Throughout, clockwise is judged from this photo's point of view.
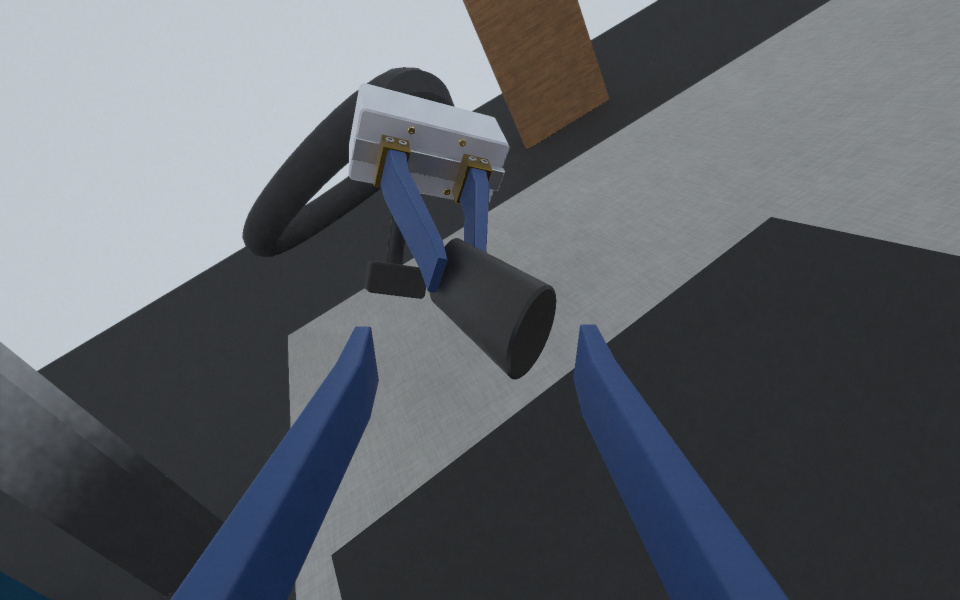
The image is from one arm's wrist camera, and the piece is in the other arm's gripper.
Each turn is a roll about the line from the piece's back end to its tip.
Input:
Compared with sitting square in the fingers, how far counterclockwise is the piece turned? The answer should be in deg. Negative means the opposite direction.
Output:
-9
